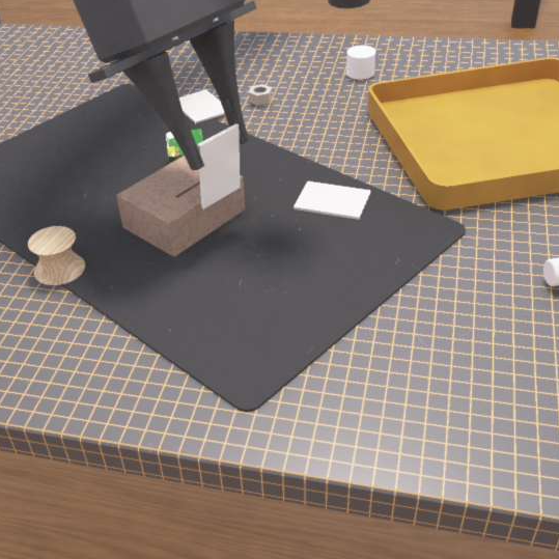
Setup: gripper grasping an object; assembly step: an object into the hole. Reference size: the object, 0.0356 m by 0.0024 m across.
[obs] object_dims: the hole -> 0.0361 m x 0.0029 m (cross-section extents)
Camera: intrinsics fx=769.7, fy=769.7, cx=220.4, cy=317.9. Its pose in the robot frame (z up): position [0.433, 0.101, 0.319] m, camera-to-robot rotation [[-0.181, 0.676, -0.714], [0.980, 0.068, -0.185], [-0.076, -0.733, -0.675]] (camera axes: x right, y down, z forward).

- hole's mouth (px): (194, 186)
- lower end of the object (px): (221, 197)
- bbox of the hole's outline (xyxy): [174, 174, 213, 197]
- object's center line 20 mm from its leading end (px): (220, 173)
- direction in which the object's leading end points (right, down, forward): [0.04, 0.73, 0.69]
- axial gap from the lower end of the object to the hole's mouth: 3.0 mm
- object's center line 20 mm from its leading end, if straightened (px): (218, 173)
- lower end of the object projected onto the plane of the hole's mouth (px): (221, 201)

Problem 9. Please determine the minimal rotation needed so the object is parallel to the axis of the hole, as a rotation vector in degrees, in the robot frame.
[2, 0, 0]

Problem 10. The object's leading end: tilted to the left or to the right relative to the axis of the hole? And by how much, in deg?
2° left

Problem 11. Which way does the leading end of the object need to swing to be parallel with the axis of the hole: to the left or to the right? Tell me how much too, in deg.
2° right

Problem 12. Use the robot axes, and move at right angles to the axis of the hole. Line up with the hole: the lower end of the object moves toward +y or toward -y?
-y

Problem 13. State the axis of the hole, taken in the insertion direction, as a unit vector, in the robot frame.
[0.00, 0.00, -1.00]

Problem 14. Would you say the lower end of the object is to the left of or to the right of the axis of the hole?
right

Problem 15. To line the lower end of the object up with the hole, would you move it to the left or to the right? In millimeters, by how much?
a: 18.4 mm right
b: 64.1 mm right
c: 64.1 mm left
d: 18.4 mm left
d

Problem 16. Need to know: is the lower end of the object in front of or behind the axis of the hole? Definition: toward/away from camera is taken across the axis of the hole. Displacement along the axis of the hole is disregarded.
in front

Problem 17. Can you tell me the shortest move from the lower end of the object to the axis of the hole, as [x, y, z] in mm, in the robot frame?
[-17.5, -23.5, 0.0]
